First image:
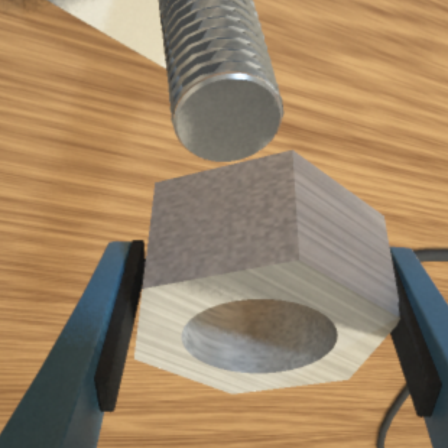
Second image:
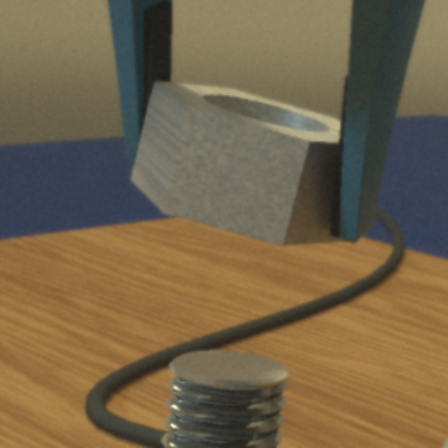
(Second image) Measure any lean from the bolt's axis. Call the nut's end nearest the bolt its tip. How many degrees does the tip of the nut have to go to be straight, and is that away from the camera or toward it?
4°, toward the camera
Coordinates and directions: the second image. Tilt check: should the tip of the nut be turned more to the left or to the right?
right
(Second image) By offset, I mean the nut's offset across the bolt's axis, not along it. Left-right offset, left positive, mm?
1 mm
